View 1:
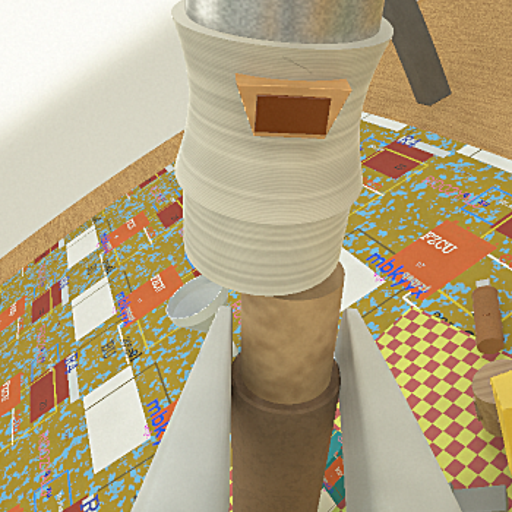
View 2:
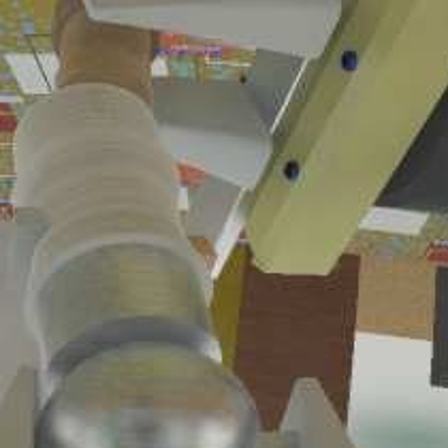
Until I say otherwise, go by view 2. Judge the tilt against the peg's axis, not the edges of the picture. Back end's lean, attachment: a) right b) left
a

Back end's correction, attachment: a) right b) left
b

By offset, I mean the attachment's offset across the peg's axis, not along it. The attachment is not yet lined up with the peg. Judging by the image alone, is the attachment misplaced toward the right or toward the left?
Toward the left

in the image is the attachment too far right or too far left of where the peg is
too far left

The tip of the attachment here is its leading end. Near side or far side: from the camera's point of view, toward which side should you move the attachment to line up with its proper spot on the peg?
Near side

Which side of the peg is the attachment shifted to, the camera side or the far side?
The far side, 5 mm.

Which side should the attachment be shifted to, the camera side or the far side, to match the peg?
The camera side, 5 mm.
